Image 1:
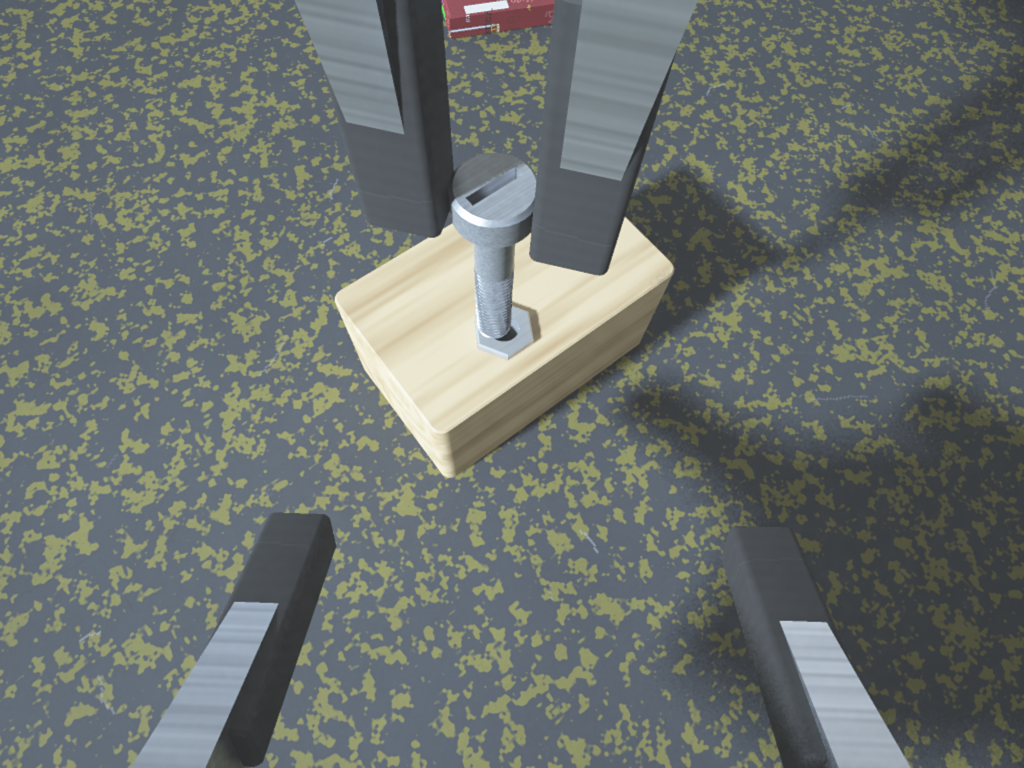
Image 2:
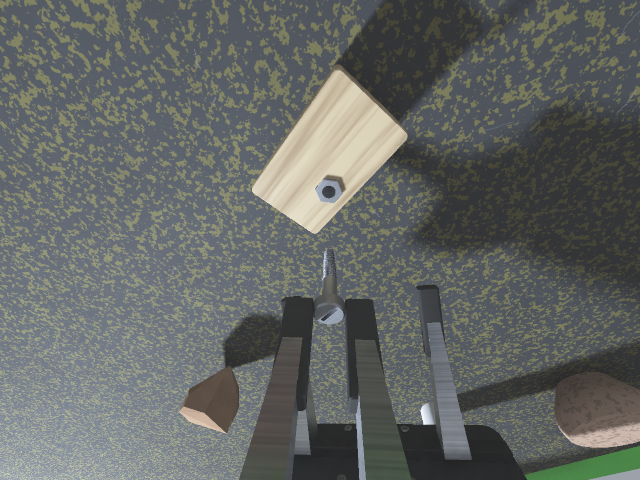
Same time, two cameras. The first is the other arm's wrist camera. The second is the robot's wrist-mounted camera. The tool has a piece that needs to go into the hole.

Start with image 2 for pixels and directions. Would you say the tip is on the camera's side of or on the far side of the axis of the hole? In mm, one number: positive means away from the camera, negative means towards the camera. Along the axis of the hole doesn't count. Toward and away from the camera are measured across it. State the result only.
15.9
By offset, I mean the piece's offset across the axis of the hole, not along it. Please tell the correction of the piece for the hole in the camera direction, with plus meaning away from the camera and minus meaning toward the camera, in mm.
-15.9 mm
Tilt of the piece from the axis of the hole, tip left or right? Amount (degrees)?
0 degrees
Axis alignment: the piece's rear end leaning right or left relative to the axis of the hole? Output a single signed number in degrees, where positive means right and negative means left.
0
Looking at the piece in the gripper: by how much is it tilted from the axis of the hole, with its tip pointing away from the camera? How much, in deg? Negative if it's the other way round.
0
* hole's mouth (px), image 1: x=503, y=327
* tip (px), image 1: x=493, y=324
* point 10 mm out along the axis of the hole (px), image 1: x=504, y=305
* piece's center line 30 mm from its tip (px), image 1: x=494, y=212
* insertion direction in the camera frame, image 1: [-0.03, 0.39, 0.92]
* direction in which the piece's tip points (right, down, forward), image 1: [-0.02, 0.38, 0.92]
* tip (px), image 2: x=330, y=253
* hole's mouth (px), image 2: x=328, y=192
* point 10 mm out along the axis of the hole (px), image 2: x=328, y=200
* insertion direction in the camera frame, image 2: [0.04, -0.57, 0.82]
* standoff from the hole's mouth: 30.7 mm
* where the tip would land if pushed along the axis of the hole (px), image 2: x=331, y=219
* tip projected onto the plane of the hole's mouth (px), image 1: x=492, y=392
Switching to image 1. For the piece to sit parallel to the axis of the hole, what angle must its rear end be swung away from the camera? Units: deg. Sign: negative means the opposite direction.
0
